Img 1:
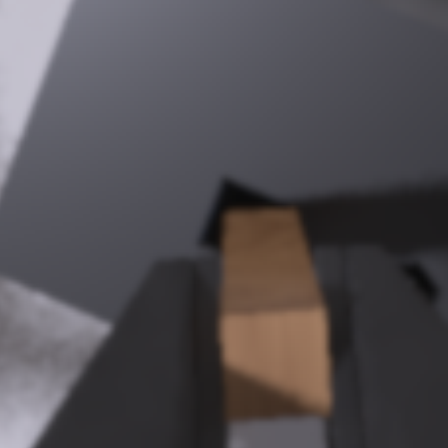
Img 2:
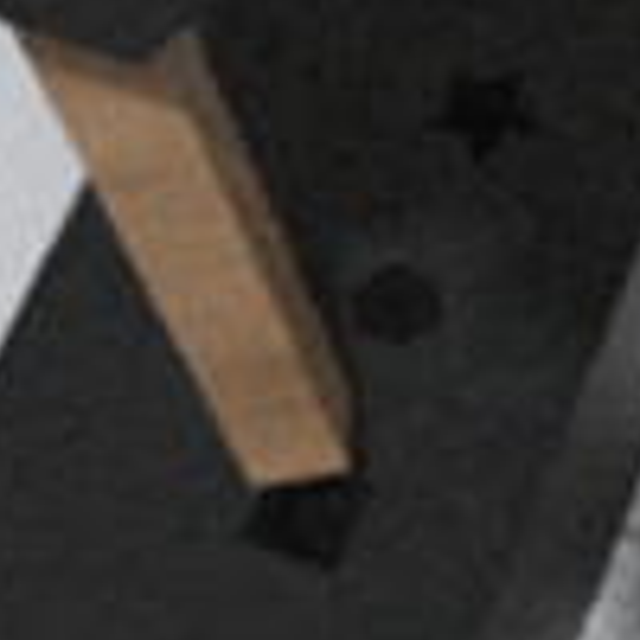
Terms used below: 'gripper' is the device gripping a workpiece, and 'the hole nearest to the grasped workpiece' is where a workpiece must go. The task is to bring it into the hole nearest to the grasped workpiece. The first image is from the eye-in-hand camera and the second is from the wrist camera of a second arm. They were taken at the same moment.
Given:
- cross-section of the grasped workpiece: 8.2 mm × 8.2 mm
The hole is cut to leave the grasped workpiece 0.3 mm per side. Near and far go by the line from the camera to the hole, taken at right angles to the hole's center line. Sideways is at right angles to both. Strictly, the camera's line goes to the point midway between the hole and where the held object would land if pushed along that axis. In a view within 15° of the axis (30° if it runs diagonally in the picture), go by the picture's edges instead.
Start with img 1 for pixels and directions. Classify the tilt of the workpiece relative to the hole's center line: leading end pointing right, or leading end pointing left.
left
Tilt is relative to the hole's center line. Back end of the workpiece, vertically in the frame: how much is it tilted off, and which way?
9°, up
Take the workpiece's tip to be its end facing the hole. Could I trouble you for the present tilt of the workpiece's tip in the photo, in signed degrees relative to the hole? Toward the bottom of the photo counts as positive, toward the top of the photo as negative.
+9°
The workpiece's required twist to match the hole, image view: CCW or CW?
CW
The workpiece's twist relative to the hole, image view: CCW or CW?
CCW
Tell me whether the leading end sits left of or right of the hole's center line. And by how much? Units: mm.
3.2 mm right
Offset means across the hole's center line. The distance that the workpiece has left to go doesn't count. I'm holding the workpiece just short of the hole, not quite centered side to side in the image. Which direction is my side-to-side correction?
Leftward.
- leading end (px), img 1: (262, 246)
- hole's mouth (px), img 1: (245, 225)
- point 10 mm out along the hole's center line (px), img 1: (229, 249)
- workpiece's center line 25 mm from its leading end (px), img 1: (266, 281)
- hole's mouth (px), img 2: (305, 508)
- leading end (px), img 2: (301, 438)
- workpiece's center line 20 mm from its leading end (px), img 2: (216, 262)
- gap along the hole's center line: 6.2 mm
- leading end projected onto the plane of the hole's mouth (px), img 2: (313, 474)
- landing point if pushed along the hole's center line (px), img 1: (270, 231)
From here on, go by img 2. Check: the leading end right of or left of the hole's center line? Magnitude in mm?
1.6 mm right
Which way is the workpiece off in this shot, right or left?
It's off to the right.
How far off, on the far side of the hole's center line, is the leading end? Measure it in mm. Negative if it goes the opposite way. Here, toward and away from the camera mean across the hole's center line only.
2.9
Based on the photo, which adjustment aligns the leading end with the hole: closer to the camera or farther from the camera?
closer
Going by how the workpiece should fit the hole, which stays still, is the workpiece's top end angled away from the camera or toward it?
The top end is angled 13 degrees away from the camera.
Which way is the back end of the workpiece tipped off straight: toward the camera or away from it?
The back end is tipped away from the camera.
